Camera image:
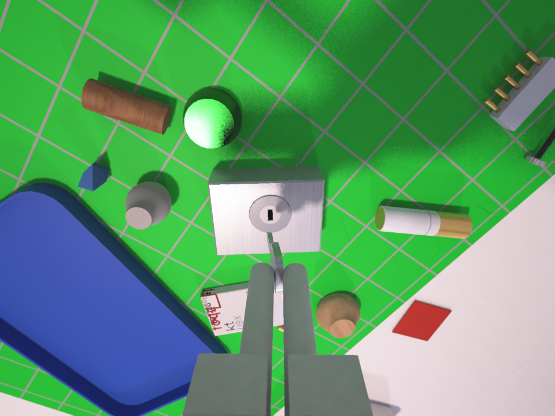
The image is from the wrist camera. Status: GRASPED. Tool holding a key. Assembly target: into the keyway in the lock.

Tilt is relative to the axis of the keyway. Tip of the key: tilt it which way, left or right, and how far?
5.6° to the right

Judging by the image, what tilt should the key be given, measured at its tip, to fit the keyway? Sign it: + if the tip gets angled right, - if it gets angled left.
5.6°

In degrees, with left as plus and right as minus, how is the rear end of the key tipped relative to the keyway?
-5.6°

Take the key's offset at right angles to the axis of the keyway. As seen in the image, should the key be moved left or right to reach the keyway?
Right

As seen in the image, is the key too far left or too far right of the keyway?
Too far left
